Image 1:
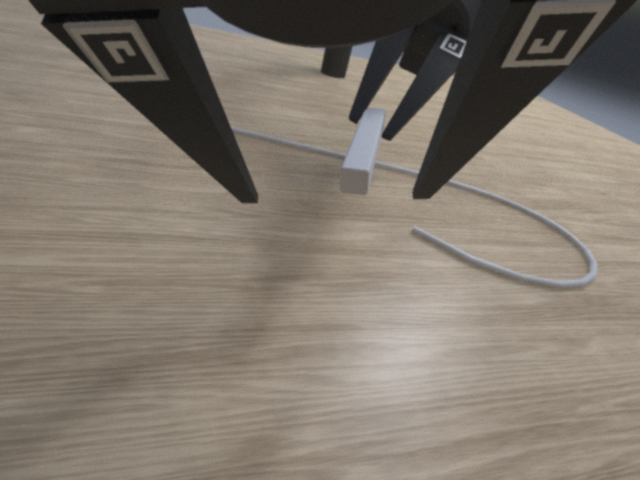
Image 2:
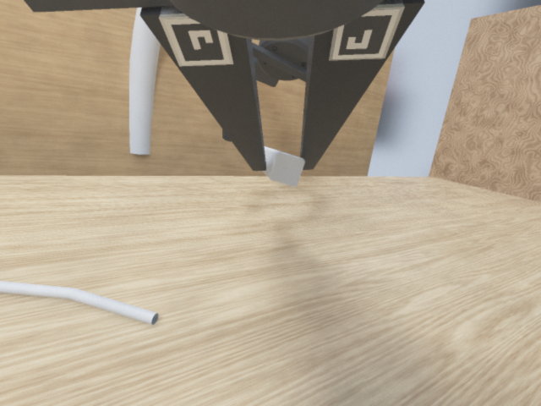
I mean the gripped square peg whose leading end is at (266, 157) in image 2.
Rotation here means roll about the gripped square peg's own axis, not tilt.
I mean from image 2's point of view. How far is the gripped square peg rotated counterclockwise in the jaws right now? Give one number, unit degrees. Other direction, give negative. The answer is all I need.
-19
